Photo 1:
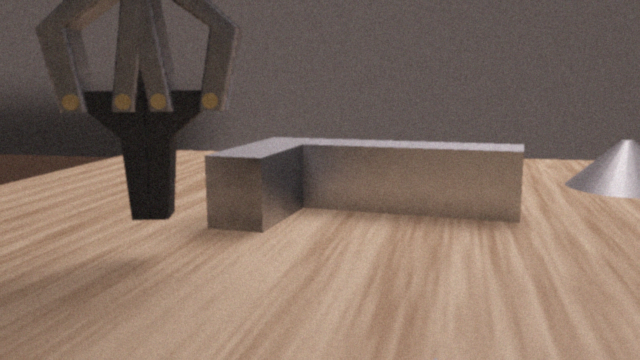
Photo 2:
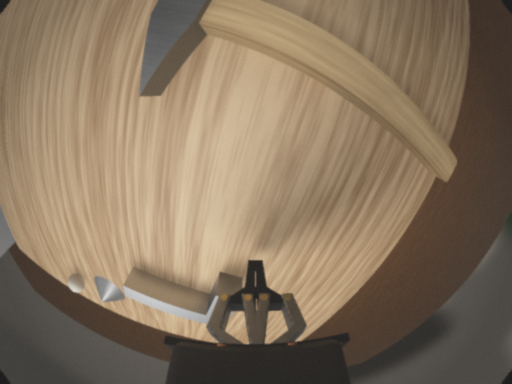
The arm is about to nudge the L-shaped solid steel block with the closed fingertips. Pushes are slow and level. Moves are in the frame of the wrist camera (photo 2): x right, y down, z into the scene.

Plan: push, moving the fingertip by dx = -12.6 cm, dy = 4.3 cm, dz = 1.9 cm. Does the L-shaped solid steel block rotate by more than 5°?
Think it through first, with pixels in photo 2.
The push goes from (255, 264) to (138, 285).
In photo 2, it goes mostly left.
The center of mass is at (188, 299).
The push's line passes above the center of mass.
Pushing left, above the center of mass, turns it counterclockwise.
Answer: Yes
